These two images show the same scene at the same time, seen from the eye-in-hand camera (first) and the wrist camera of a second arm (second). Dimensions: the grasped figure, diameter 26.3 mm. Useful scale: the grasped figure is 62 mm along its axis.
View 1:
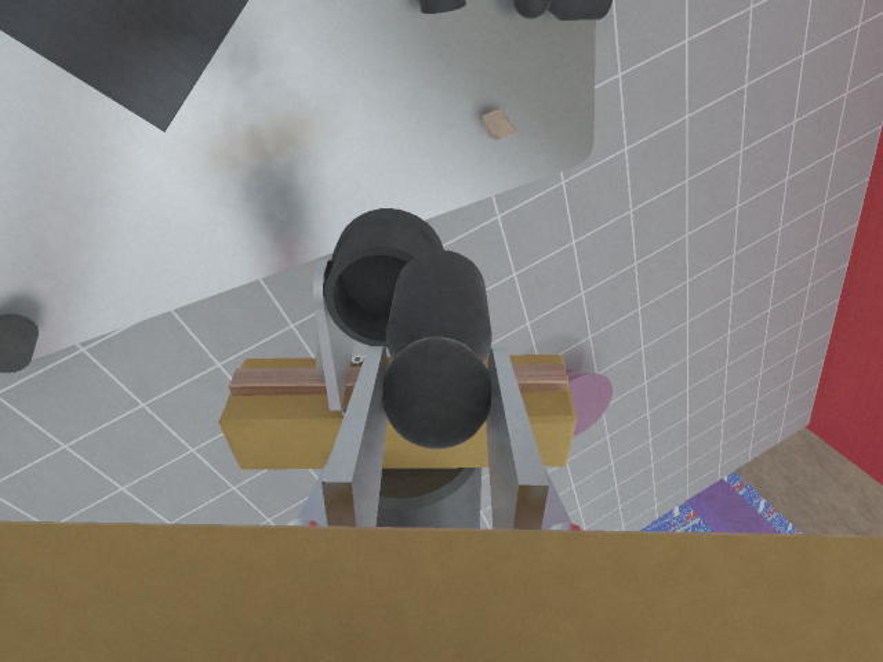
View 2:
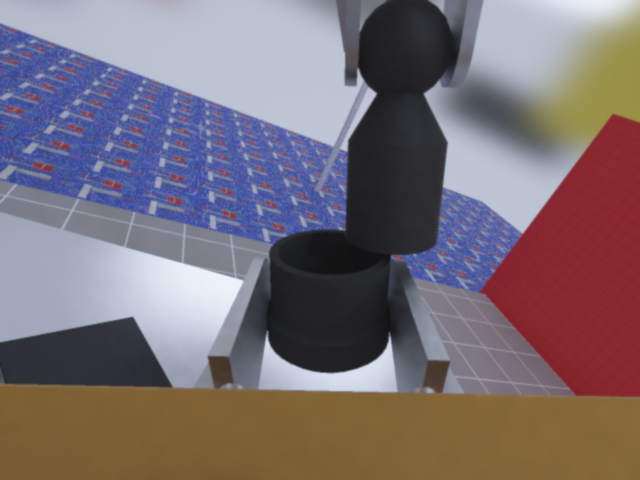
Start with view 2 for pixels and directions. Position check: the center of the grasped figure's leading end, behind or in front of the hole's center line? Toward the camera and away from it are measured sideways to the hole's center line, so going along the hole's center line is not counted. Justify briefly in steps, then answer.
View 2: leading end at x=390, y=239, hole at x=330, y=250
View 1: leading end at x=440, y=291, hole at x=382, y=300
Let g be the gap along the axis, d the offset away from view 2's camera, and s the offset to the right in view 2
s ≈ 17.1 mm
In view 2 it looks 3.8 mm out along the axis: 0.91 g + 0.4 d - 0.03 s = 3.8
In view 1 it looks -5.8 mm out along the axis: 0.5 g - 0.86 d - 0.14 s = -5.8
Solving: g = 2.4 mm, d = 5.3 mm
Final answer: Behind
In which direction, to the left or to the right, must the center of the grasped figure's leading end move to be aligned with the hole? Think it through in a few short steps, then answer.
Leading end at x=390, y=239, hole at x=330, y=250
Gap along the axis ≈ 2.4 mm
Pushed straight in, it lands at x=389, y=246
Its miss has a component of 59.1 px to the right
Scale that way ≈ 3.46 px/mm
Offset = 59.1 / 3.46 = 17.1 mm
Final answer: Left
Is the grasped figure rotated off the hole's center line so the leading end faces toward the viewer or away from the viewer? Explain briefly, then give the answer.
If it were straight, the grasped figure would be seen about 68° from end-on
It's seen about 71° from end-on
Its back end leans 71 - 68 = 3° away from the viewer, so its leading end points toward the viewer
Final answer: Toward
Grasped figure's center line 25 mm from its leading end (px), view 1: x=439, y=334
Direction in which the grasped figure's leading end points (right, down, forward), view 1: [0.01, -0.49, 0.87]
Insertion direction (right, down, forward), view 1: [0.00, -0.54, 0.84]
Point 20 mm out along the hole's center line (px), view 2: x=331, y=182
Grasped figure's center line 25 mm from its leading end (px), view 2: x=396, y=152
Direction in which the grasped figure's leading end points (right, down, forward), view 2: [-0.01, 0.94, 0.33]
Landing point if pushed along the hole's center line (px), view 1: x=440, y=287
